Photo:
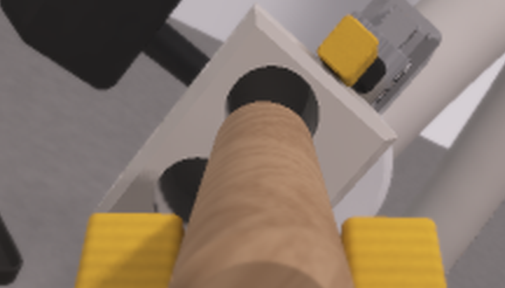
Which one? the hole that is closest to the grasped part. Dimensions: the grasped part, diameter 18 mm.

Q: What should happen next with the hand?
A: Move the grasped part 2 mm right and 3 mm toward the top of the picture. Then push it straight in.
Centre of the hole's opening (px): (271, 115)
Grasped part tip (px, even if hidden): (263, 150)
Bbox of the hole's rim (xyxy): [224, 65, 319, 162]
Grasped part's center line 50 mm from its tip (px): (262, 240)
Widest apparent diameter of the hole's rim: 97 px
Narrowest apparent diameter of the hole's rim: 95 px
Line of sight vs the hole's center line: 10°
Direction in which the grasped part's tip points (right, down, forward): [-0.02, -0.38, 0.92]
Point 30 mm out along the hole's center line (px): (274, 145)
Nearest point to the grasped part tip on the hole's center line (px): (273, 135)
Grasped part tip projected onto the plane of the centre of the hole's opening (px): (263, 128)
